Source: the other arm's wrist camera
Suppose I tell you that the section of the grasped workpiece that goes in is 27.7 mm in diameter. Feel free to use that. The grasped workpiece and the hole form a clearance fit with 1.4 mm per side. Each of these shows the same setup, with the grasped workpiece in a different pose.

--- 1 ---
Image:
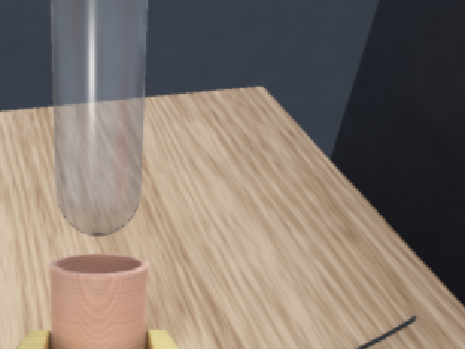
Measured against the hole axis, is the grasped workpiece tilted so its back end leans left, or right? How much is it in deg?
0 deg
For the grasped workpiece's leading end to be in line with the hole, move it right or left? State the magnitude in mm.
right, 0.1 mm
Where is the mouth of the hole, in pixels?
(98, 263)
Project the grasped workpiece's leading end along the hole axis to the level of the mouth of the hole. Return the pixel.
(98, 267)

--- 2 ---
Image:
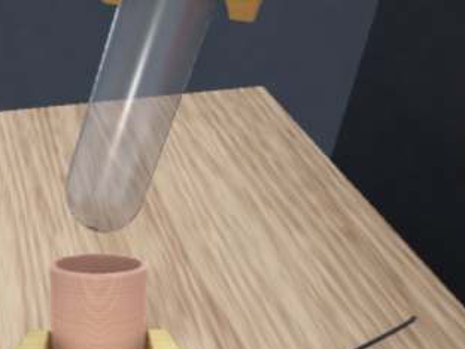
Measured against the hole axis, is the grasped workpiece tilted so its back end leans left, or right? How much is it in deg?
right, 19 deg
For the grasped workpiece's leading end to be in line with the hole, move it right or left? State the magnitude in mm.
right, 2.1 mm
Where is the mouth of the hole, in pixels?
(98, 263)
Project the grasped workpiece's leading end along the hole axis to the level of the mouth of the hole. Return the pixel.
(92, 260)

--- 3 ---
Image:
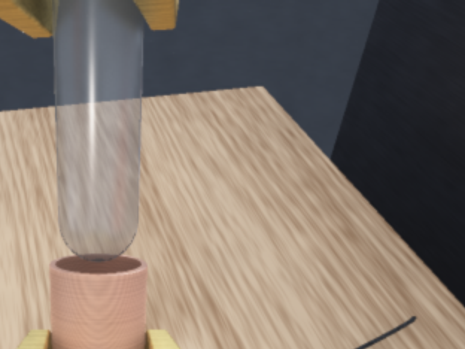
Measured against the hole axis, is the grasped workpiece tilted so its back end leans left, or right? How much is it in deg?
0 deg
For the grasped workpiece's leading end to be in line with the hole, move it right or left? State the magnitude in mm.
0.0 mm
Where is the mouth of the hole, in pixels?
(98, 263)
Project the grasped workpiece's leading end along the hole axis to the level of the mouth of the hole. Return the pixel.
(98, 263)

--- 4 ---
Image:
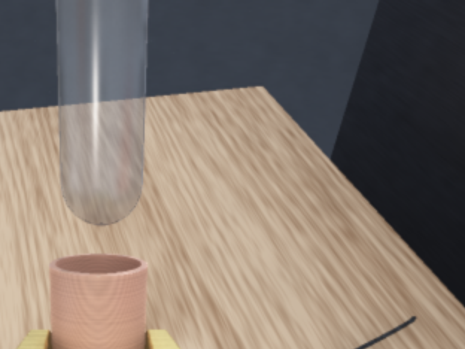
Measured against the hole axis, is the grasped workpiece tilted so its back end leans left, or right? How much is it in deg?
0 deg
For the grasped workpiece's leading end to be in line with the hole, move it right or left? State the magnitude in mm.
left, 1.1 mm
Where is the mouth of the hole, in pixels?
(98, 263)
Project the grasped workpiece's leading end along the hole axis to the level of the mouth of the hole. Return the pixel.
(101, 263)

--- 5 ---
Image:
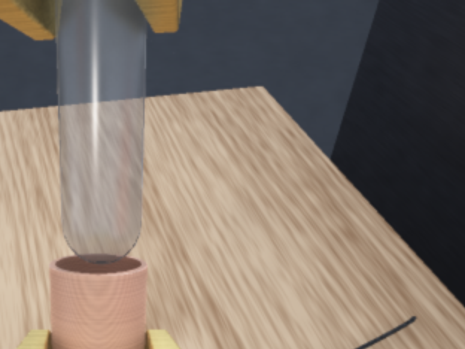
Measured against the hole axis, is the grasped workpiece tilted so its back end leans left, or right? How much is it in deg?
0 deg
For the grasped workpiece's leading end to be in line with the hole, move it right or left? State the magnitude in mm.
left, 1.2 mm
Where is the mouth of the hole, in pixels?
(98, 263)
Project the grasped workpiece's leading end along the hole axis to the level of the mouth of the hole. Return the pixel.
(101, 263)

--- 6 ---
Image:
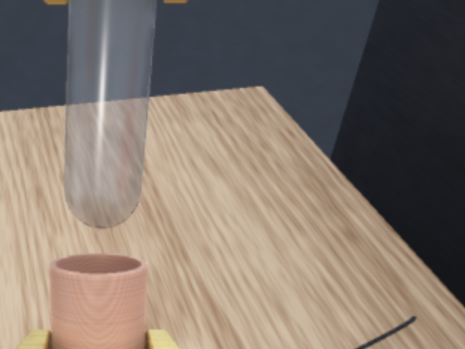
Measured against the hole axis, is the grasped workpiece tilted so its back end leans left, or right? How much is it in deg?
right, 3 deg
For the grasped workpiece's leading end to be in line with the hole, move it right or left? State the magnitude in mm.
left, 0.8 mm
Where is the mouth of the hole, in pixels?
(98, 263)
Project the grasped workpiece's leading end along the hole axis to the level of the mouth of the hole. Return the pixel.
(100, 256)

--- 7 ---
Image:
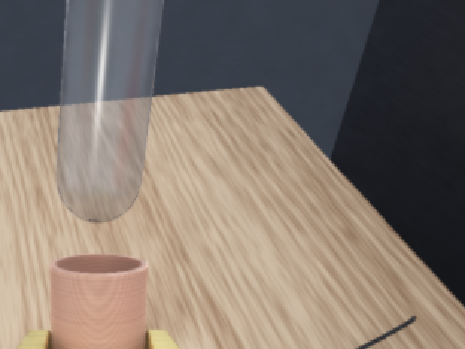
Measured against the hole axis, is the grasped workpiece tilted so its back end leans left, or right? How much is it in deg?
right, 6 deg
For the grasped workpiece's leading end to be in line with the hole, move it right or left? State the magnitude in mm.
right, 1.3 mm
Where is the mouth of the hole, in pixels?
(98, 263)
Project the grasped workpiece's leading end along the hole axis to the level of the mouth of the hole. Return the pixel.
(94, 268)
